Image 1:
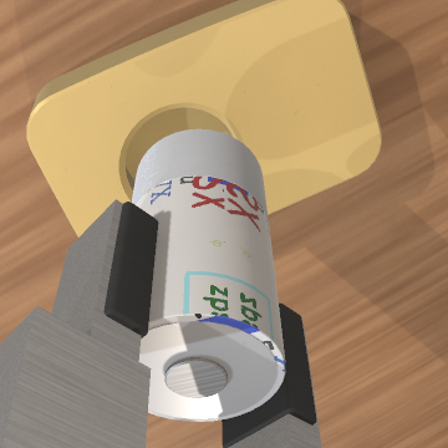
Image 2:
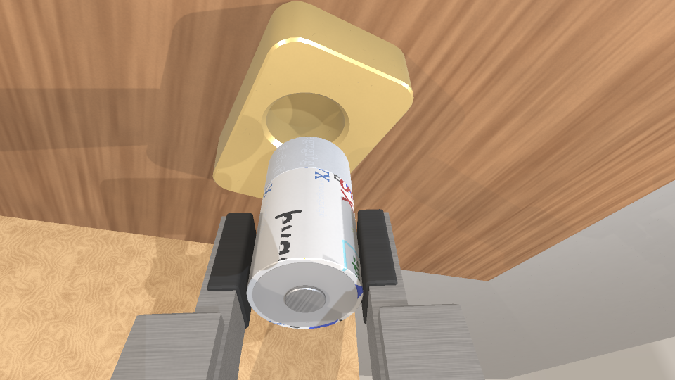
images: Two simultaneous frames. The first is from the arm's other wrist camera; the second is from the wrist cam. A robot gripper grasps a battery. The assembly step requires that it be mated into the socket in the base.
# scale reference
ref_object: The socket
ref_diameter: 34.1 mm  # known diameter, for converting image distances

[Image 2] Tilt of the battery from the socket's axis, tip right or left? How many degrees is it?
1 deg right
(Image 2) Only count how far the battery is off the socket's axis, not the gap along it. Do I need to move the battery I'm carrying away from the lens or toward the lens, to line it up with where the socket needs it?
I need to move it toward the lens.
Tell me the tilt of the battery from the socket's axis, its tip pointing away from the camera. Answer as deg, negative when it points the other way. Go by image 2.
16
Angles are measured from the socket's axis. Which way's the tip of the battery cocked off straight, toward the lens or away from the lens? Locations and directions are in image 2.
Away
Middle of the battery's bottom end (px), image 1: (199, 183)
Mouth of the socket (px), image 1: (183, 165)
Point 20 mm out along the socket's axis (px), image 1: (194, 191)
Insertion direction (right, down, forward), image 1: [-0.23, -0.43, 0.87]
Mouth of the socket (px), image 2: (305, 126)
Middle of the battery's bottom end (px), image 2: (309, 171)
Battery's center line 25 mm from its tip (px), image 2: (307, 212)
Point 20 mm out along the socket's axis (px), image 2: (305, 162)
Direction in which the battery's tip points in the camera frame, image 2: [-0.04, -0.62, 0.78]
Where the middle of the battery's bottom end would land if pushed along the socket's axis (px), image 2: (309, 131)
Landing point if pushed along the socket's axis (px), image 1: (186, 155)
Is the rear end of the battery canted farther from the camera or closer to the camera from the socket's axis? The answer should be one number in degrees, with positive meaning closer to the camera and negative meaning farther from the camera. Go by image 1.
-8
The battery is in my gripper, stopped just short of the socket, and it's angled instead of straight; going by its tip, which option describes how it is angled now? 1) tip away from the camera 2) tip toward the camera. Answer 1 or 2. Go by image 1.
2
